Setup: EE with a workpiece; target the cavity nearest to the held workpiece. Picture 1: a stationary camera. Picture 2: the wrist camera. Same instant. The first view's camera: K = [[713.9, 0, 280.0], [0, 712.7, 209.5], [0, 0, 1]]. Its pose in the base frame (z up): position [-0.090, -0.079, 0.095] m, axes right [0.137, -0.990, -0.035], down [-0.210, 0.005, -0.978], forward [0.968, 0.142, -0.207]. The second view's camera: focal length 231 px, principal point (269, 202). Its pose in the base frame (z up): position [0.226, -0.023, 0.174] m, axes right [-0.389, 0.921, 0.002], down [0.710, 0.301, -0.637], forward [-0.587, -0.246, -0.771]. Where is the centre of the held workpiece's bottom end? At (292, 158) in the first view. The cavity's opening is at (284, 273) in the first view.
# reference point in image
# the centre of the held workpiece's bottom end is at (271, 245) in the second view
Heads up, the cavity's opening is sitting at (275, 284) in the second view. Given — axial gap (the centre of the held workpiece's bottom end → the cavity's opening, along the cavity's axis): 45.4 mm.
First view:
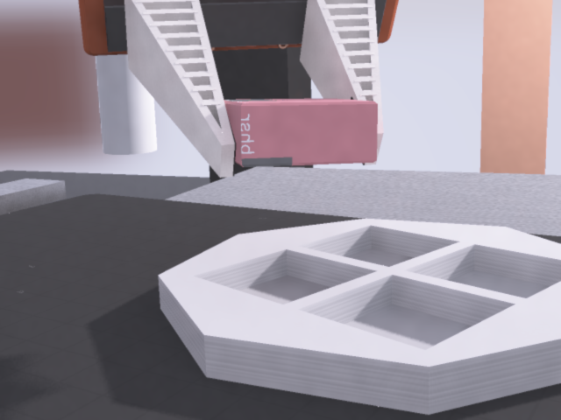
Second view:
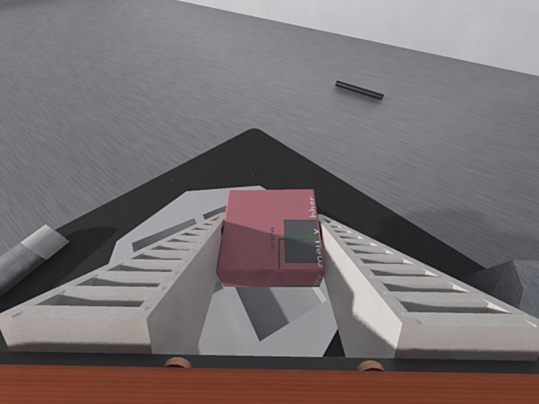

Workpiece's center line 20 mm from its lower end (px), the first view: (292, 102)
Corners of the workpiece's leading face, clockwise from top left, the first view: (221, 154), (332, 150), (373, 162), (244, 167)
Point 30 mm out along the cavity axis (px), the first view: (282, 197)
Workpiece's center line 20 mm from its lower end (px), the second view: (270, 225)
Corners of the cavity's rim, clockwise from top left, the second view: (227, 271), (287, 241), (326, 299), (259, 341)
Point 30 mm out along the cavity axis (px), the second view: (276, 266)
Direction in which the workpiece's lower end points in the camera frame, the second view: [0.03, 0.62, 0.78]
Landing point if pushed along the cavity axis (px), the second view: (271, 276)
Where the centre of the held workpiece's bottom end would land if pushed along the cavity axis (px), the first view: (296, 277)
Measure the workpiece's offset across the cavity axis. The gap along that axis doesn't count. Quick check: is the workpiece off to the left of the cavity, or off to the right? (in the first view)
It's off to the right.
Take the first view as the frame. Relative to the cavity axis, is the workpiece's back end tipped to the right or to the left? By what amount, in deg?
Right, 1.6 degrees
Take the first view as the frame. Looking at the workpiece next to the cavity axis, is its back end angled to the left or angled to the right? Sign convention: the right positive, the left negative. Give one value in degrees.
+1.6
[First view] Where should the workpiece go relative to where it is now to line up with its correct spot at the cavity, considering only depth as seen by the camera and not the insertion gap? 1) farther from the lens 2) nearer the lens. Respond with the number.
1
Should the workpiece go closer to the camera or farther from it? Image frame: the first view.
Farther
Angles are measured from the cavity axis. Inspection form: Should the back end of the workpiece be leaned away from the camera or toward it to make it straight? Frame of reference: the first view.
The back end should be leaned 1.7° toward the camera.
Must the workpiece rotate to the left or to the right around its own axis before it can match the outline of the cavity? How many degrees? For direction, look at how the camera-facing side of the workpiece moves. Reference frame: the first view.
Right, 29.5 degrees
